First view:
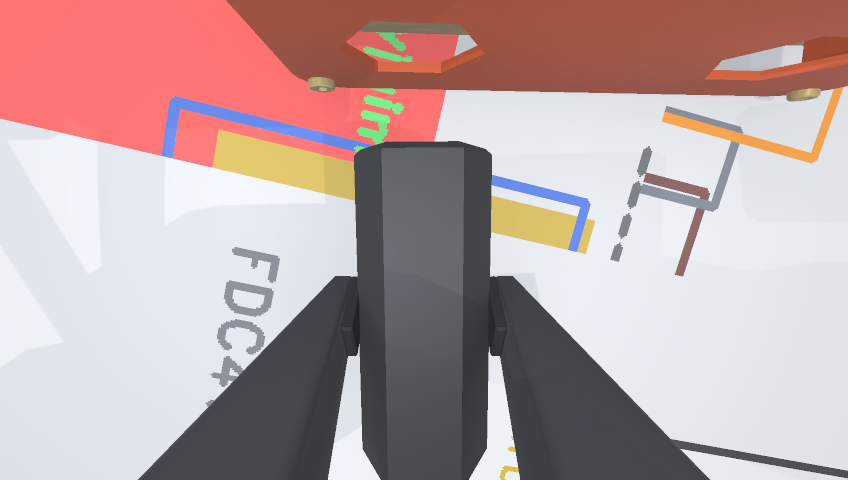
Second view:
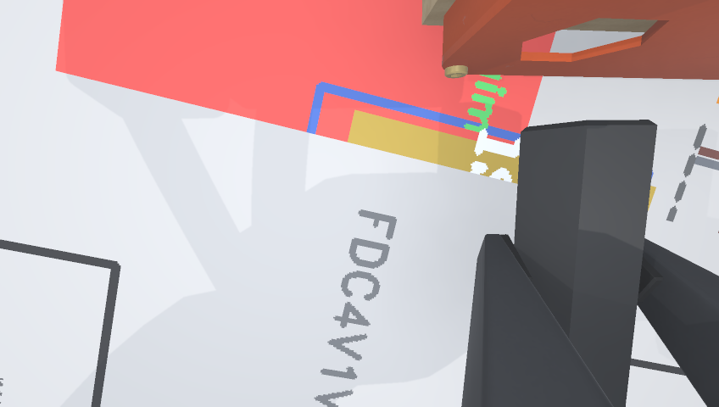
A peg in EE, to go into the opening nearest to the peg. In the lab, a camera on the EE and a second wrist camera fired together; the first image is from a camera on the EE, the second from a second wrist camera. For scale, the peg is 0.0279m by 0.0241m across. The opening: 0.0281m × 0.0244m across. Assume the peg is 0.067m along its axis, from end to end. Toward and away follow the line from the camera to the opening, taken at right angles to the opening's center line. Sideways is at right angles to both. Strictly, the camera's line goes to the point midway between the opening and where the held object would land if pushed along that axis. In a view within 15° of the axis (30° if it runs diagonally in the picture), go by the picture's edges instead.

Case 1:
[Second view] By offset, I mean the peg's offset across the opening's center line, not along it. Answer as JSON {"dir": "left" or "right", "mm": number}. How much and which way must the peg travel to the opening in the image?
{"dir": "left", "mm": 0.9}
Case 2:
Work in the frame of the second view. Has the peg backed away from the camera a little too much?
Yes
